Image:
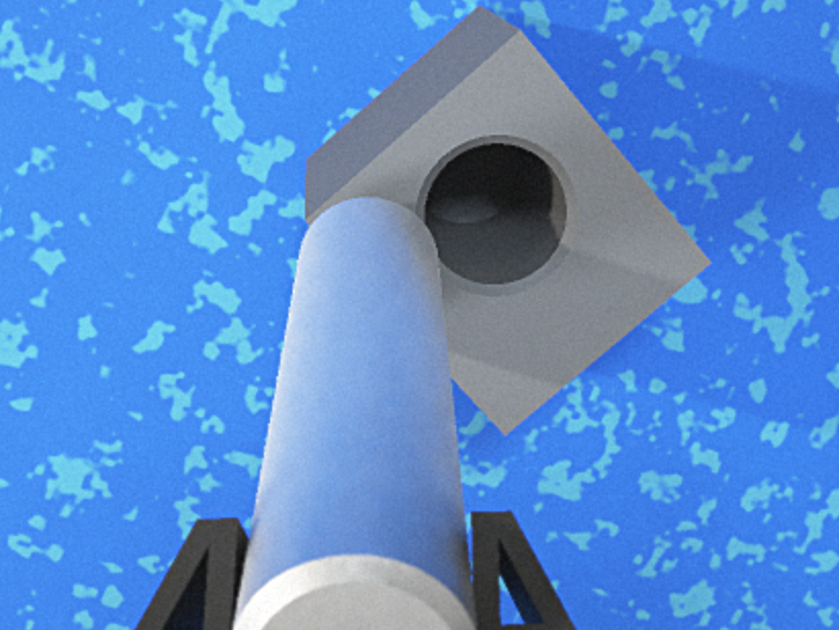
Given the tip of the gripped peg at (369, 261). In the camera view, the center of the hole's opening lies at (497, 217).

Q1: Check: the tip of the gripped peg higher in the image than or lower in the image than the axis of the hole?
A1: lower

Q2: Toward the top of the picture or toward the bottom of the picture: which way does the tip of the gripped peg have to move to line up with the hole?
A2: up

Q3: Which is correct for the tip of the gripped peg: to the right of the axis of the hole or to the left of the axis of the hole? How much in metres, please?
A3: left, 0.0172 m

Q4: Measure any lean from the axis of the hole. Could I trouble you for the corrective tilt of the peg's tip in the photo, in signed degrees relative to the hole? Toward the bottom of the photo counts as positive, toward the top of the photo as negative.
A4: +5°

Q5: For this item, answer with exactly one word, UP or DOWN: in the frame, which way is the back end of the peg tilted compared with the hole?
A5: DOWN

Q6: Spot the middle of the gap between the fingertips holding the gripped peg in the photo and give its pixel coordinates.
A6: (359, 533)

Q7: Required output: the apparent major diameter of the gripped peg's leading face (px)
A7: 118 px

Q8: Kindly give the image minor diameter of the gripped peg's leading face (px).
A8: 111 px

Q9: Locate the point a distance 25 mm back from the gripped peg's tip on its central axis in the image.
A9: (366, 331)

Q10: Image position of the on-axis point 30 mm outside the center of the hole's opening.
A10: (530, 273)

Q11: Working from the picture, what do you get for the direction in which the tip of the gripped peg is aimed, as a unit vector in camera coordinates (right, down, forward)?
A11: [-0.06, -0.40, 0.92]

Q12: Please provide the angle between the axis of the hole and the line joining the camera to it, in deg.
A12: 14°

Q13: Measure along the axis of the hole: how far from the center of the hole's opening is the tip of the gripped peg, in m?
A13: Hard to tell from nearly end-on: about 0.0000 to 0.0120 m. A side view would help.

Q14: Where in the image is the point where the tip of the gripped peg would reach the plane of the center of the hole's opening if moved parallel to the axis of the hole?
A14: (368, 257)

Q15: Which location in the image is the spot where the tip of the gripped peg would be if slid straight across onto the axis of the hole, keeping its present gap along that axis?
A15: (499, 220)
